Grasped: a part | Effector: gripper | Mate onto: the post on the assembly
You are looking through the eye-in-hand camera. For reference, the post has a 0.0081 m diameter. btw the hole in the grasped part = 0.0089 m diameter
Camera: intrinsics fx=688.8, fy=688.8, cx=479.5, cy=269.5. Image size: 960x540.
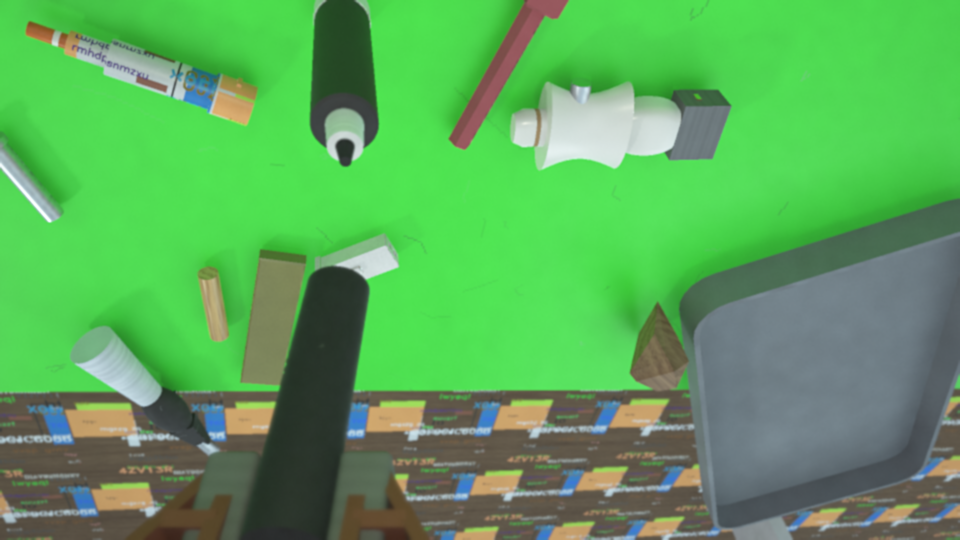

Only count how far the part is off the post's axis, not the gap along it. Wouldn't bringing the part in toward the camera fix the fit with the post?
Yes
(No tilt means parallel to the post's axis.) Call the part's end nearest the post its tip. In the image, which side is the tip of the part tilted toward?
Right
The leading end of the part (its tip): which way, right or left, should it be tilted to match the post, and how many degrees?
Left, 9°
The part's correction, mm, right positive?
1.5 mm
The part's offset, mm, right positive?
-1.5 mm
